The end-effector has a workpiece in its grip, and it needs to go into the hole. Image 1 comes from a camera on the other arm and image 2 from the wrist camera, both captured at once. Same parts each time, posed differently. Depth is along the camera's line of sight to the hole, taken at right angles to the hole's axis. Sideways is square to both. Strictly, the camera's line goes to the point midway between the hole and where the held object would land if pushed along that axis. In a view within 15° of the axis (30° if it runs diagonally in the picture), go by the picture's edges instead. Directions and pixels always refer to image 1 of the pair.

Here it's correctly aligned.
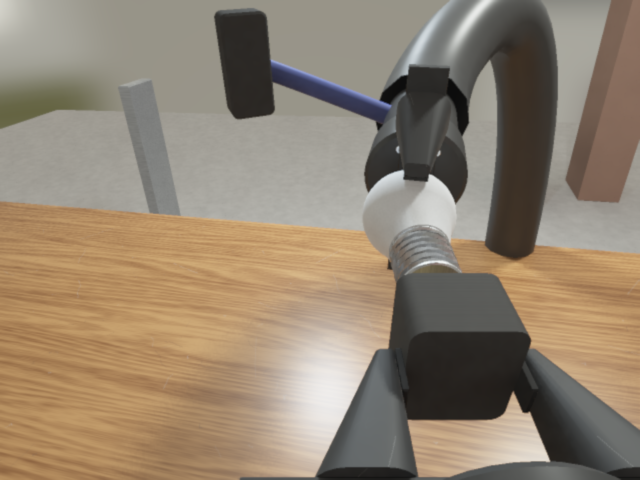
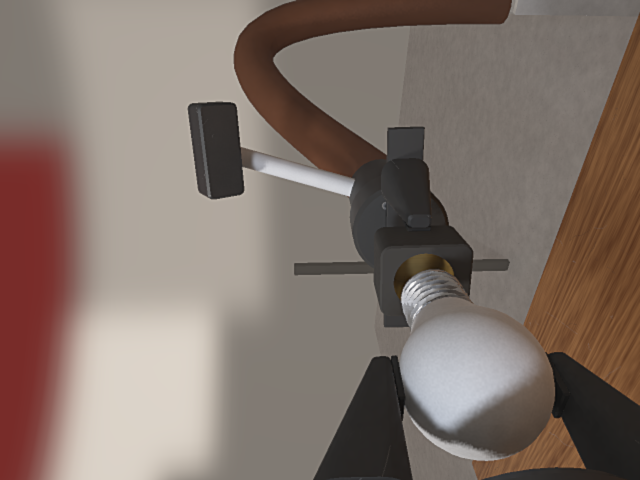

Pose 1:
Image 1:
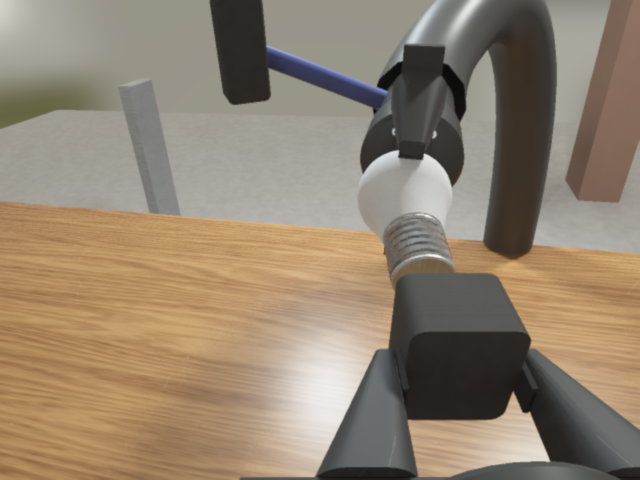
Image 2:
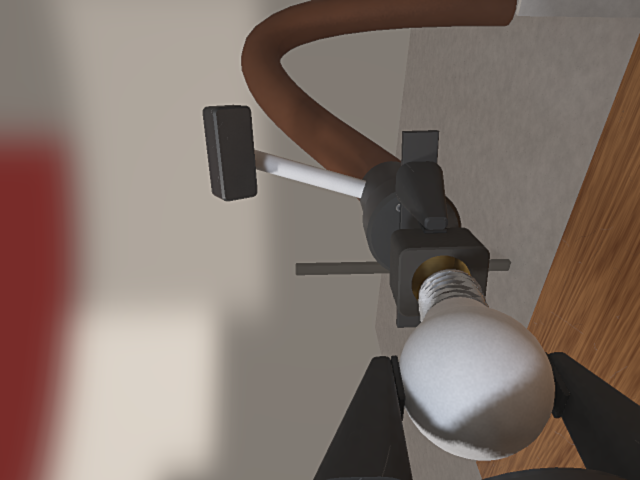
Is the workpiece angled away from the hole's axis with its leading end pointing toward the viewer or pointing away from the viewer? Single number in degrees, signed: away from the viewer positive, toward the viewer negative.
7.5
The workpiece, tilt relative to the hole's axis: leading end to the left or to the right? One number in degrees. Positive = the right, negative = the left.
-2.8
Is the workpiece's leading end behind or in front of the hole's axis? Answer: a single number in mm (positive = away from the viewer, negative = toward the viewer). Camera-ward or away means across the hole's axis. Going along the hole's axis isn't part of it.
-2
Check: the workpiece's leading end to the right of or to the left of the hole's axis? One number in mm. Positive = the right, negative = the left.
-2
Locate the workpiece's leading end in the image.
(423, 280)
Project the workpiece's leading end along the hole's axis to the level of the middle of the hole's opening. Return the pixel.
(433, 312)
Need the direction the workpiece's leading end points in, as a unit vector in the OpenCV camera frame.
[0.00, 0.67, -0.75]
